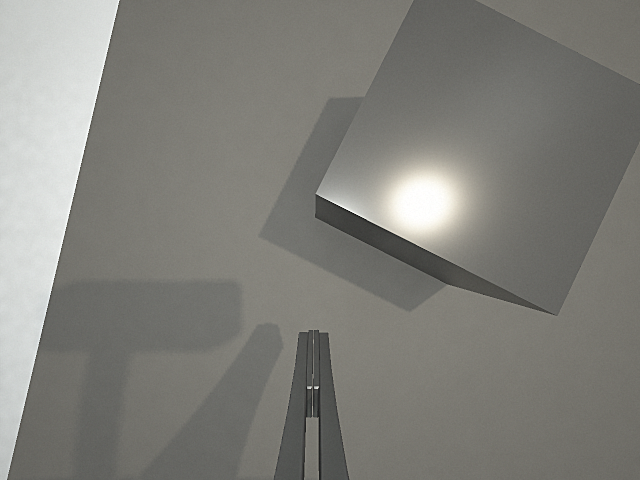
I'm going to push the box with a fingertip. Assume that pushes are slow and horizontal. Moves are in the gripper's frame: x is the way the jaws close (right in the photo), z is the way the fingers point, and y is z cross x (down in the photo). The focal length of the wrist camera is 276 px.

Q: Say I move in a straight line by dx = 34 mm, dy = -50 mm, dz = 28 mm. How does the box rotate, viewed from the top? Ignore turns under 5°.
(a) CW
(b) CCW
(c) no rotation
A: a
